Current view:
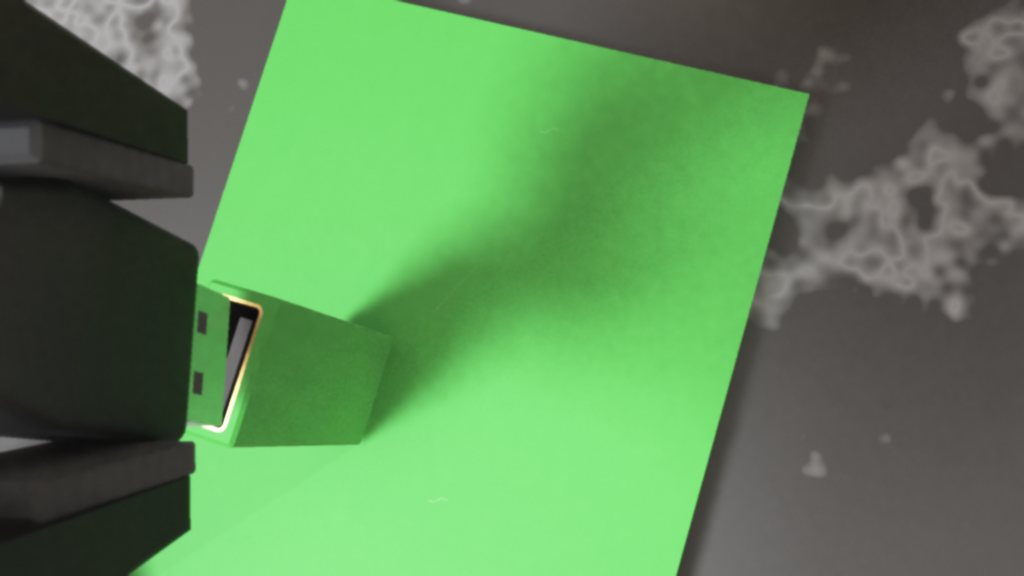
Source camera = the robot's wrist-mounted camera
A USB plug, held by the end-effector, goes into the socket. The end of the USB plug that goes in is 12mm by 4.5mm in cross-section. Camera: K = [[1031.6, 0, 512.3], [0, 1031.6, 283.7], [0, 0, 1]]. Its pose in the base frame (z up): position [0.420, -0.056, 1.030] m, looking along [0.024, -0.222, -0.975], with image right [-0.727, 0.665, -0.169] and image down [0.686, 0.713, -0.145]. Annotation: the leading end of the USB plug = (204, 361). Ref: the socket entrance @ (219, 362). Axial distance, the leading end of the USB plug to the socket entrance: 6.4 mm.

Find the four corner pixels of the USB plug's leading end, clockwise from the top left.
(186, 297), (231, 297), (222, 426), (176, 426)
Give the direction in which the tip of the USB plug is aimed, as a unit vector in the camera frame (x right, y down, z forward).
[0.15, 0.20, 0.97]
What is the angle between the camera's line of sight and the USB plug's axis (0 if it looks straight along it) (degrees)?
26.1°
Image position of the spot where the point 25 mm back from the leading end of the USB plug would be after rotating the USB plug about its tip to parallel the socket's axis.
(36, 334)
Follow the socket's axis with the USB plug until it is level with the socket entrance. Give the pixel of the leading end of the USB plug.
(234, 365)
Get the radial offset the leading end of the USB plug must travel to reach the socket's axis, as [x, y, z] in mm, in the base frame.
[0.9, -1.3, 0.0]
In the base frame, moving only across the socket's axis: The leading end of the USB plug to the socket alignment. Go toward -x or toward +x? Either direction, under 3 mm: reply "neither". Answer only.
neither
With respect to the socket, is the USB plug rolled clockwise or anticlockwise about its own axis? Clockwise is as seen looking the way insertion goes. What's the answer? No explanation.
anticlockwise
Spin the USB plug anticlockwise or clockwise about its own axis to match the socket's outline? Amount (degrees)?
clockwise, 16.7°
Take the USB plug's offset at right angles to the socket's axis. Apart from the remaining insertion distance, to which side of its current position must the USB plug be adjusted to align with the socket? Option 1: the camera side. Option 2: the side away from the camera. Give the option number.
2
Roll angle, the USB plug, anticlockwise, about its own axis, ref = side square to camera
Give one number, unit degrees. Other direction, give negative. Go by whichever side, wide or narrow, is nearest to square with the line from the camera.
+15.3
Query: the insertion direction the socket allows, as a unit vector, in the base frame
[0.00, 0.00, -1.00]
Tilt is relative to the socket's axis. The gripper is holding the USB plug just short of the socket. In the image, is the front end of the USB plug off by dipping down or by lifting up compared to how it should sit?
down
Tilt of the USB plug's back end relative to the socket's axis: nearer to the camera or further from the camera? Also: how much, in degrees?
nearer, 0.8°
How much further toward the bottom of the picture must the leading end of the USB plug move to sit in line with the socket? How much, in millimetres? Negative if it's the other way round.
-0.1
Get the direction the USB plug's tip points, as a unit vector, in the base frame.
[0.05, 0.02, -1.00]
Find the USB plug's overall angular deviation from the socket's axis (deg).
3.3°
